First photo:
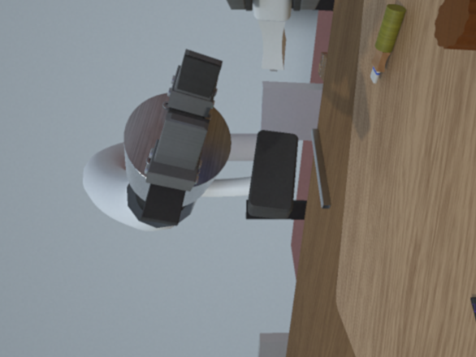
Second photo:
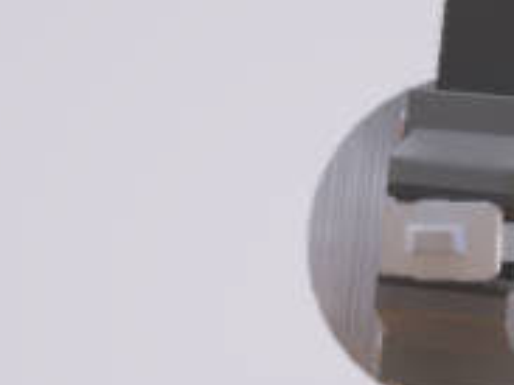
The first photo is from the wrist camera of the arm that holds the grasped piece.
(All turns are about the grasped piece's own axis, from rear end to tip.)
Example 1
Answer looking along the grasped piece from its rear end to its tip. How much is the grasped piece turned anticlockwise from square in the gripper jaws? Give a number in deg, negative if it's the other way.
-5
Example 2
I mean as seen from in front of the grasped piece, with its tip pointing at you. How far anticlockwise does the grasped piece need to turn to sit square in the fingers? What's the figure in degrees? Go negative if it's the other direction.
-5
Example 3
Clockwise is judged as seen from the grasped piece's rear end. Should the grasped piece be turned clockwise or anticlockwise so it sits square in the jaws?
anticlockwise
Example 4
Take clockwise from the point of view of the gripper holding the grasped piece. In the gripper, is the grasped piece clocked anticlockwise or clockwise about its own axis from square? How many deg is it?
5° clockwise
